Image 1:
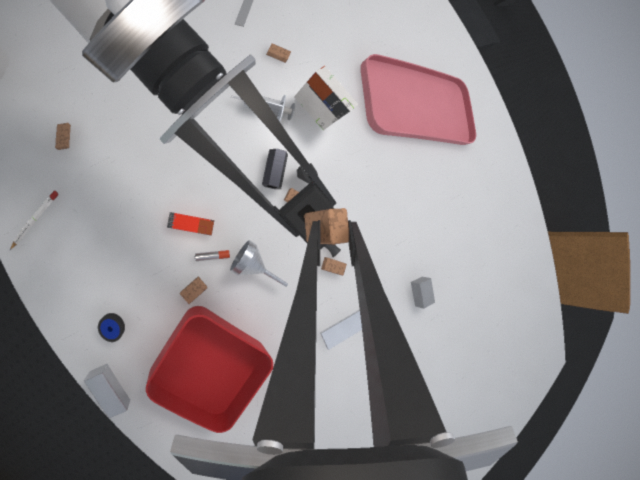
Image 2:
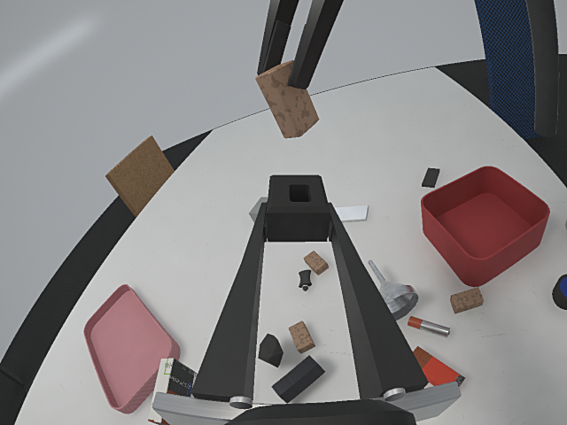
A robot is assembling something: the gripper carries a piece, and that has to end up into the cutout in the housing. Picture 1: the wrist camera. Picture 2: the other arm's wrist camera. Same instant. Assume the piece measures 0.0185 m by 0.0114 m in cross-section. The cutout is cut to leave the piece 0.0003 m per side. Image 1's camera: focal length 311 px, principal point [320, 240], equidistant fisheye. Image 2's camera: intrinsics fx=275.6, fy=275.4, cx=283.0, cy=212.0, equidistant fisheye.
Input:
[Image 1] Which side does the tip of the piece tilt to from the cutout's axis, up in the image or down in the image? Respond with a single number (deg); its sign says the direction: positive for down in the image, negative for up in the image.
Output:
15.7
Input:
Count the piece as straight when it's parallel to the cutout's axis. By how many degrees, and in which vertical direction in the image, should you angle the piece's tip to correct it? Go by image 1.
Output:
15.7° up
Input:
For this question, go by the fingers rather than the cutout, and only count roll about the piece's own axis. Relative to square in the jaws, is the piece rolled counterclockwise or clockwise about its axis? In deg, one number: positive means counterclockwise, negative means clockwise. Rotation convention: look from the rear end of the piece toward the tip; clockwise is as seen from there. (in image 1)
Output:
6.2
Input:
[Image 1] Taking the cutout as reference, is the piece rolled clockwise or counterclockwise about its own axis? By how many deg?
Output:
39.4° clockwise
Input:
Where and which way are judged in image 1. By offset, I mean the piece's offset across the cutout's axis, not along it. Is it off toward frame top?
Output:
Yes
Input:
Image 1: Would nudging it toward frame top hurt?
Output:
Yes
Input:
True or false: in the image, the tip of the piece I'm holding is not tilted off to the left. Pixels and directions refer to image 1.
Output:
False
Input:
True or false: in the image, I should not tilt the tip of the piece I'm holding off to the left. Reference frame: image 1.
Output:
True
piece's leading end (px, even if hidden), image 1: [313, 227]
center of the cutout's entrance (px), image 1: [310, 217]
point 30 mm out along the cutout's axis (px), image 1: [316, 228]
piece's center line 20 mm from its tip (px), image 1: [328, 226]
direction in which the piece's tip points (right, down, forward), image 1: [-0.43, -0.01, 0.90]
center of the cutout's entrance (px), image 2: [299, 192]
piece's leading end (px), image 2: [302, 129]
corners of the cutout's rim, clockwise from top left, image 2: [289, 184], [309, 184], [311, 201], [289, 201]
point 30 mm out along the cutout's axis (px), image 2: [301, 142]
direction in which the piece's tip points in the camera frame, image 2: [0.40, 0.74, 0.53]
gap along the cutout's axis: 38.6 mm
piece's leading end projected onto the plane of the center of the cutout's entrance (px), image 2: [300, 196]
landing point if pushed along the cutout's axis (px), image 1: [307, 213]
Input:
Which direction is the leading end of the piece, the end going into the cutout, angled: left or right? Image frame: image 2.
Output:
right
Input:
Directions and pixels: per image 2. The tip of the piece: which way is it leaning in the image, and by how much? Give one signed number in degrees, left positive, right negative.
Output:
-23.7°
